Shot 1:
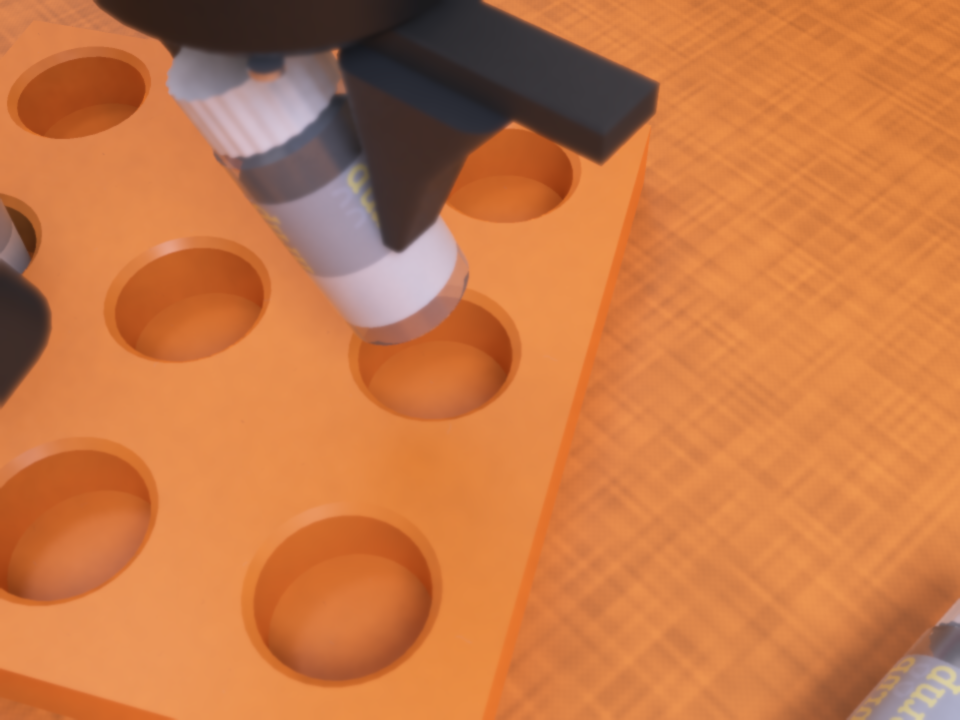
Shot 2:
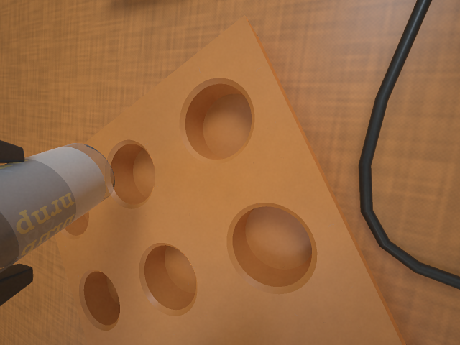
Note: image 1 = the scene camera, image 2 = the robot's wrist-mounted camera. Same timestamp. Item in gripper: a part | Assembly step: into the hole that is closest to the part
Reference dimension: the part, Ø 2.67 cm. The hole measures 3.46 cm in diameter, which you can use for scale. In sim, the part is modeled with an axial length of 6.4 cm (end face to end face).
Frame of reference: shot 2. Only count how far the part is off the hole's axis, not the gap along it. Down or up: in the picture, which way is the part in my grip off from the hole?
up

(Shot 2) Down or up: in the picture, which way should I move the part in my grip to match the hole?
down

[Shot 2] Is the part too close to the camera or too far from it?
Too close

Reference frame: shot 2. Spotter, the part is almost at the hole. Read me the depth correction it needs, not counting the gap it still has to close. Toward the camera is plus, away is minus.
-8.1 mm

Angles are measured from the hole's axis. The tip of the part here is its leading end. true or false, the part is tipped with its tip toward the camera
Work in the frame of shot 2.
false

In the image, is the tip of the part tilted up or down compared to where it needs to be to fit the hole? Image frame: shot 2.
up

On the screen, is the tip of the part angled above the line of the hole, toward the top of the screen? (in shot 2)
Yes

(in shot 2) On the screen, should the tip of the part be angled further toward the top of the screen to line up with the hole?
No
